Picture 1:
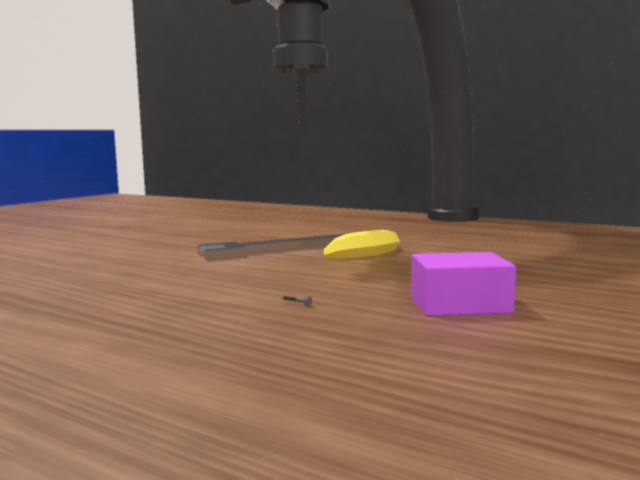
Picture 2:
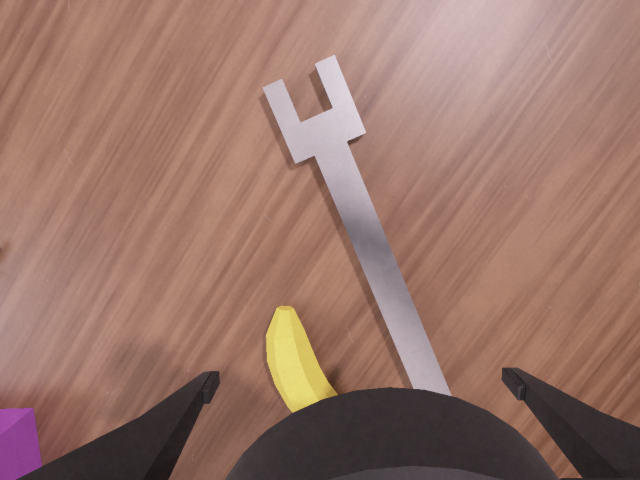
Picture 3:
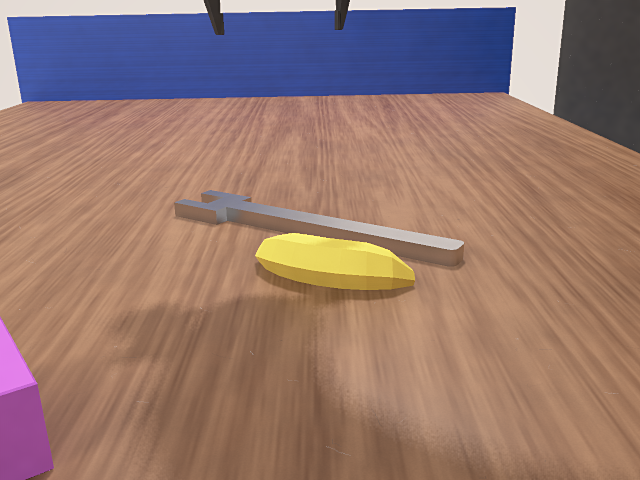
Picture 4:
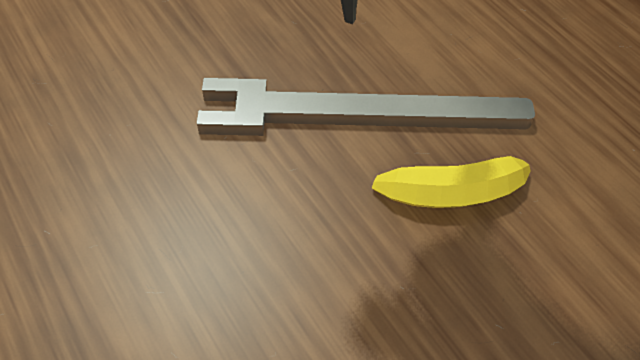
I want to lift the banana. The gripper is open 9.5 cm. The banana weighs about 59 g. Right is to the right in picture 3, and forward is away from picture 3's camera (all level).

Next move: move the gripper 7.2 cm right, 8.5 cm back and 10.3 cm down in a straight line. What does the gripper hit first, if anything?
Nothing
